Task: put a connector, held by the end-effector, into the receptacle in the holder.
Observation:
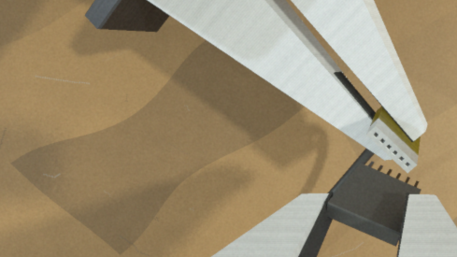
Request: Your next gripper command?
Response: Swing the connector's rear end 9° to the right, pivoting on its tip. Turn it 25° clockwise, as seen from its rear end. Shift the connector 2 mm to the left. Then push it straight in.

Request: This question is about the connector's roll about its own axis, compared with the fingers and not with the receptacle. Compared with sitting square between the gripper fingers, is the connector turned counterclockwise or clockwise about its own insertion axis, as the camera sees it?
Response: Clockwise

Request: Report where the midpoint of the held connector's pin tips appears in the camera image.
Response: [395, 172]

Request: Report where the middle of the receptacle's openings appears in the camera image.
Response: [392, 150]

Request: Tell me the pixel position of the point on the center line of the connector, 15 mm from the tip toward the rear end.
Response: [379, 198]

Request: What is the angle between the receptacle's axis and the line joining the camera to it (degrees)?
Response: 23

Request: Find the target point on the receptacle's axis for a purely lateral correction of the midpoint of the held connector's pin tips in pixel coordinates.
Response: [386, 171]

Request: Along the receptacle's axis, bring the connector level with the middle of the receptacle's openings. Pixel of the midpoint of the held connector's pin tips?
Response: [399, 151]
